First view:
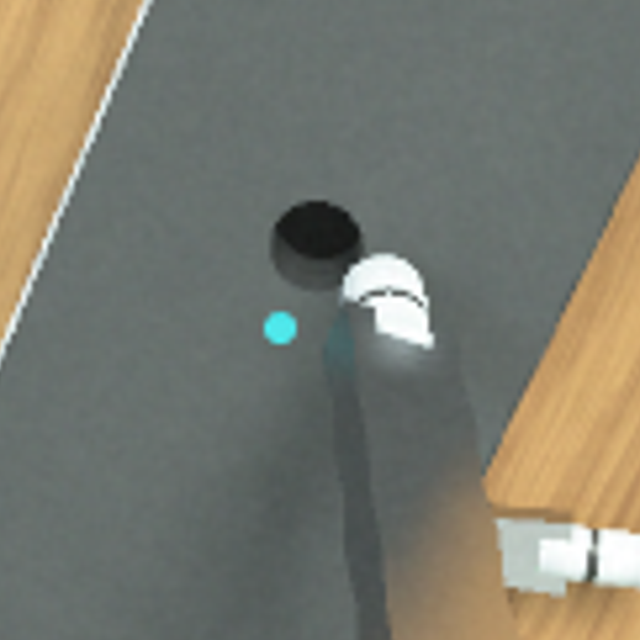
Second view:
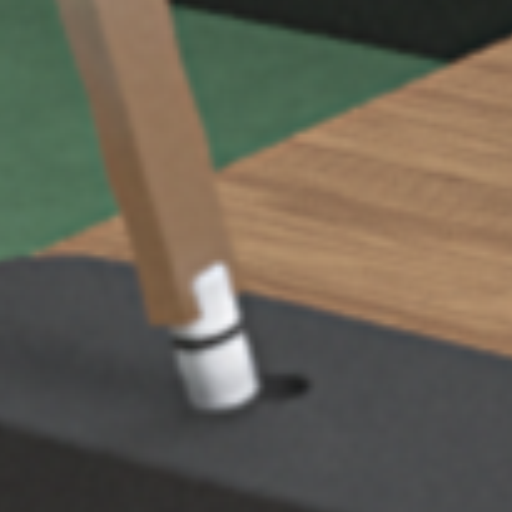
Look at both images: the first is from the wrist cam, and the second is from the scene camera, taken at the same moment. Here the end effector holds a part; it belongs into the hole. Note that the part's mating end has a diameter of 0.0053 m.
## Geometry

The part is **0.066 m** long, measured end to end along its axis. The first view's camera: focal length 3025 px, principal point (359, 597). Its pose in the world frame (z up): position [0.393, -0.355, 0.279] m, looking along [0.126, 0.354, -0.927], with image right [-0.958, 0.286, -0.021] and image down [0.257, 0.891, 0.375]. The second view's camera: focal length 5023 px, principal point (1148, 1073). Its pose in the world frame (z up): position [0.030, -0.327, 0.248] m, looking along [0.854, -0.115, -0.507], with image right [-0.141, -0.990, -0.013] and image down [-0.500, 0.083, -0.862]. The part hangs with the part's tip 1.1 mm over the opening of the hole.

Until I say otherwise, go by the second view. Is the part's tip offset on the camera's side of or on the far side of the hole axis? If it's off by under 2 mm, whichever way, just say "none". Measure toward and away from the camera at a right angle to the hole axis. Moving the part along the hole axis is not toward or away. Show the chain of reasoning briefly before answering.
The second view: tip at (223, 393), hole at (273, 387)
The first view: tip at (381, 293), hole at (316, 247)
Let g be the gap along the axis, d the offset away from the second view's camera, and s the offset to the right in the second view
s ≈ -4.0 mm
In the second view it looks -0.1 mm out along the axis: 0.93 g + 0.38 d = -0.1
In the first view it looks 4.5 mm across the axis (right is positive): -0.89 d - 0.46 s = 4.5
Solving: g = 1.1 mm, d = -3.0 mm
Final answer: Camera's side
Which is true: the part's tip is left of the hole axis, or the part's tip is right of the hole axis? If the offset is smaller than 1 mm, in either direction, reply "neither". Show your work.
Tip at (223, 393), hole at (273, 387)
Gap along the axis ≈ 1.1 mm
Pushed straight in, it lands at (225, 406)
Its miss has a component of 49.9 px left
Scale that way ≈ 12.61 px/mm
Offset = 49.9 / 12.61 = 4.0 mm
Final answer: Left
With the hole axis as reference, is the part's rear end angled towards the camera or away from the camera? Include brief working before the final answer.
If it were straight, the part would be seen about 68° from end-on
It's seen about 66° from end-on
Its rear end leans 68 - 66 = 2° towards the camera, so its tip points away from the camera
Final answer: Towards
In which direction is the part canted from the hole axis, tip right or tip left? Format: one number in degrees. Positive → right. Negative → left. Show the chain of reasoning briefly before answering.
Tip at (223, 393)
30 mm back along its center line: (125, 46)
If it were straight, that would be at (182, 33)
The difference has a component of 58.1 px left
At about 13.22 px/mm, that's 58.1 / 13.22 = 4.4 mm
Its rear end leans asin(4.4 / 30) = 8° that way, so its tip points right
Final answer: +8
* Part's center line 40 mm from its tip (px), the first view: (431, 600)
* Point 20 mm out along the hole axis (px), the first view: (304, 339)
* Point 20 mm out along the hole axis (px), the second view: (247, 153)
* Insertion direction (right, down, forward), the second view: [0.01, 0.86, 0.51]
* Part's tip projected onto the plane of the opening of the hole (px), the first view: (381, 288)
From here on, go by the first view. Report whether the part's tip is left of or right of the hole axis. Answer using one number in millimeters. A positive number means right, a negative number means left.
+4.4
